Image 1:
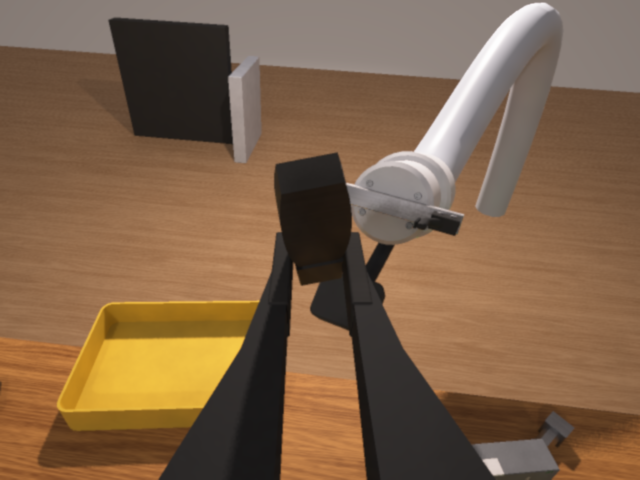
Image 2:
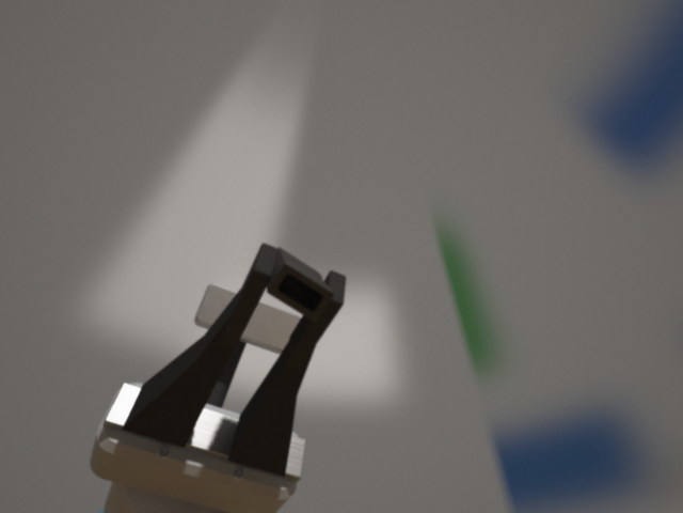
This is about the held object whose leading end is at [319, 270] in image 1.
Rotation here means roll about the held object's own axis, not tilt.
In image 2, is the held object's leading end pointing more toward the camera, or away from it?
Toward

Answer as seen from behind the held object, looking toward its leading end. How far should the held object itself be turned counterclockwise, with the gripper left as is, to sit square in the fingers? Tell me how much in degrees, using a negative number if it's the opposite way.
-11

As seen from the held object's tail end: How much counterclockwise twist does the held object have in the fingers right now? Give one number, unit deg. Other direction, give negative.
11
